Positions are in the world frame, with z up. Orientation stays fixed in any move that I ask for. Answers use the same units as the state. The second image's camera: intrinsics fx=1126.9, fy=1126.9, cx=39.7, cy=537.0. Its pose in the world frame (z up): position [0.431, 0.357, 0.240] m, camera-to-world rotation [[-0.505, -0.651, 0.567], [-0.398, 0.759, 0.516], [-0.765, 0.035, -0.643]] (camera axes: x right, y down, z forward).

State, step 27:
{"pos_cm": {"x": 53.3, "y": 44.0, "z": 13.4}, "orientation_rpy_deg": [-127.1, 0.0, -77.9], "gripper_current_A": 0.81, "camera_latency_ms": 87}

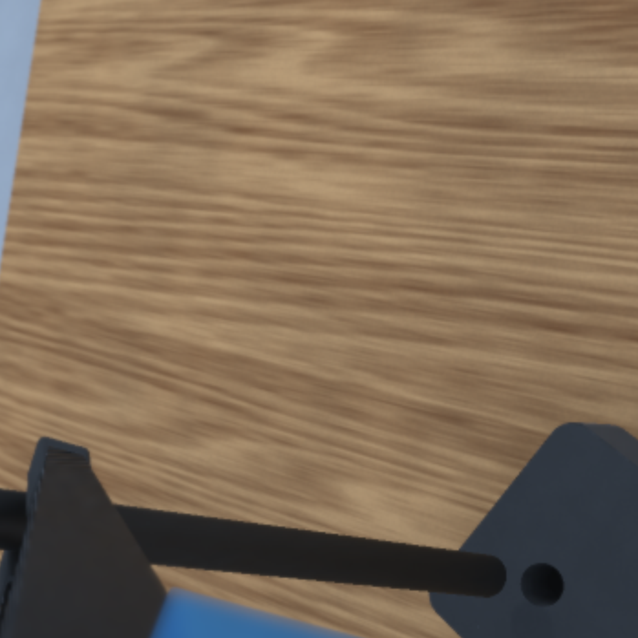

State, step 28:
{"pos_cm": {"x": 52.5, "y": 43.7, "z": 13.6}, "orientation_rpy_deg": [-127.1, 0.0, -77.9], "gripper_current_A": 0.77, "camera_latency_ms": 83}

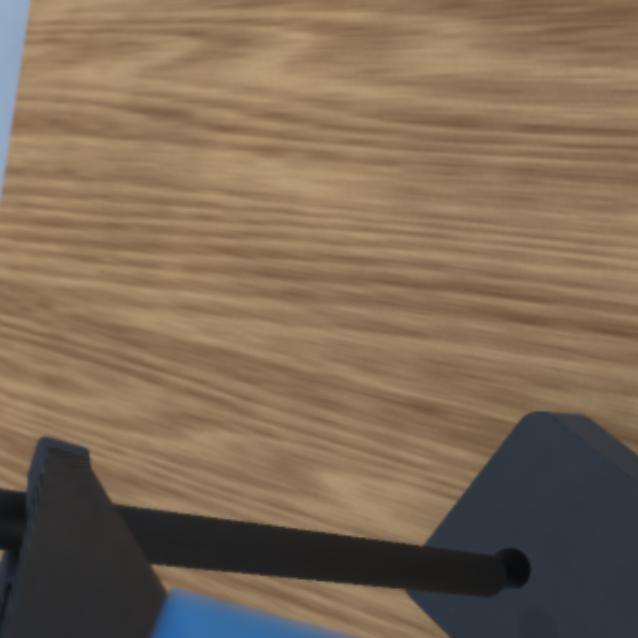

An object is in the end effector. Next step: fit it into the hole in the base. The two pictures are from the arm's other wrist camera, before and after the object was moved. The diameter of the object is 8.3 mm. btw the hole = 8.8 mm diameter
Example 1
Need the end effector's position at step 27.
{"x": 53.3, "y": 44.0, "z": 13.4}
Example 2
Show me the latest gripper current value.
0.77 A
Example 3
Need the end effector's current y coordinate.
43.7
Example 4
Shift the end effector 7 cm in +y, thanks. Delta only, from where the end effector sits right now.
{"x": 0.0, "y": 7.0, "z": 0.0}
